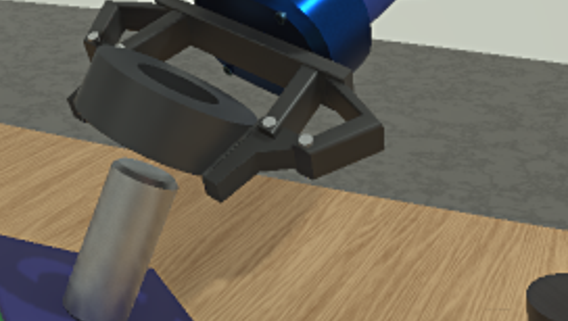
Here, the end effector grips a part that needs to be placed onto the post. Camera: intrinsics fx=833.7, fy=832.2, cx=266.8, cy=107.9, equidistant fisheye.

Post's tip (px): (147, 169)
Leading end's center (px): (154, 135)
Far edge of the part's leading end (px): (161, 118)
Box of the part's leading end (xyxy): [74, 96, 232, 178]
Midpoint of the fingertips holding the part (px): (138, 147)
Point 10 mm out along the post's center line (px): (157, 143)
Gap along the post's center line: 11.9 mm
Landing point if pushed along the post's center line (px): (142, 167)
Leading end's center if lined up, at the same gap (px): (159, 138)
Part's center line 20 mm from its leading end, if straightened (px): (174, 82)
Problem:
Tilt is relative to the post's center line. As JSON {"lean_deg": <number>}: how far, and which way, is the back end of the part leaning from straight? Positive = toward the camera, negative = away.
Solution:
{"lean_deg": 4}
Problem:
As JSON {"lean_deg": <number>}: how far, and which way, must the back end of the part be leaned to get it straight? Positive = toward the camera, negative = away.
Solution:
{"lean_deg": -4}
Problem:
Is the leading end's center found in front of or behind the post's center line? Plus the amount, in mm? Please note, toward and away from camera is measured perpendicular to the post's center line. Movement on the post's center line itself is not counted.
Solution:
Can't tell exactly from this view: probably between 9.0 mm in front and 5.0 mm behind. A closer look or another angle would help.
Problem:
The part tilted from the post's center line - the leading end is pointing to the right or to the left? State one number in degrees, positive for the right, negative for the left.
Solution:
-4
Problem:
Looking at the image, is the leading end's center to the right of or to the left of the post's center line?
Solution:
Left
